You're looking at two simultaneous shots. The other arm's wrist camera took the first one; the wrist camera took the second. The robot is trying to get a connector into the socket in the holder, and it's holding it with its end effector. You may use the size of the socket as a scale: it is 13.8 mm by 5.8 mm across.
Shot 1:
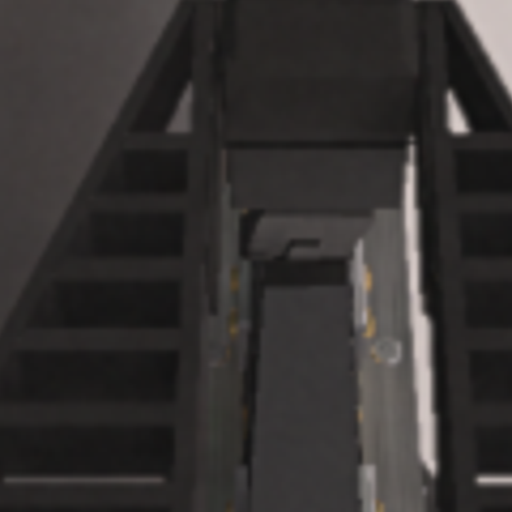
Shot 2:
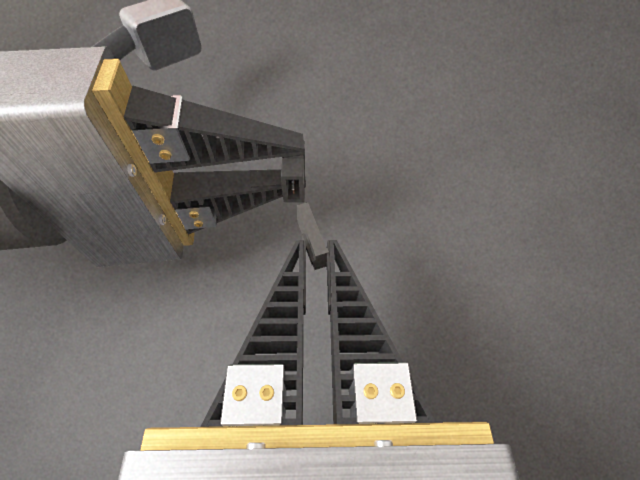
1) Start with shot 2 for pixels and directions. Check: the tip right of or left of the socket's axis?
right

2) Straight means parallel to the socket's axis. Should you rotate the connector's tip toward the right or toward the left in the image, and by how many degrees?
Toward the right, 19°

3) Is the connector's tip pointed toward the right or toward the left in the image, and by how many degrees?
Toward the left, 19°

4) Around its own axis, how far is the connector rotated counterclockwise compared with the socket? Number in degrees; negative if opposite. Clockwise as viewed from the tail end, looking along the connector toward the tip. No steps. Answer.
-1

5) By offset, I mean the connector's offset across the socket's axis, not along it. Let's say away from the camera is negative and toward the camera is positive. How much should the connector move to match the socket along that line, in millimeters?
-1 mm

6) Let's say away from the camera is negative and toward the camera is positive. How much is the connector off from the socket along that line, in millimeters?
+1 mm

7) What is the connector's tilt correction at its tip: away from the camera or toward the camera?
The tip needs 5° away from the camera.
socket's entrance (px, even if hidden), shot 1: (315, 168)
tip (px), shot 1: (318, 196)
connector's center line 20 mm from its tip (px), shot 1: (299, 231)
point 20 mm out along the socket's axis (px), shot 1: (313, 263)
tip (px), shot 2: (302, 211)
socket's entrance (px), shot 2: (293, 189)
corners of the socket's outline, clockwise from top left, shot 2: (285, 179), (298, 179), (299, 199), (287, 199)
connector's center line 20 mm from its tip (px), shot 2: (317, 251)
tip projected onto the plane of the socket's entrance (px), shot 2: (302, 189)
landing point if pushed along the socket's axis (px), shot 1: (320, 132)
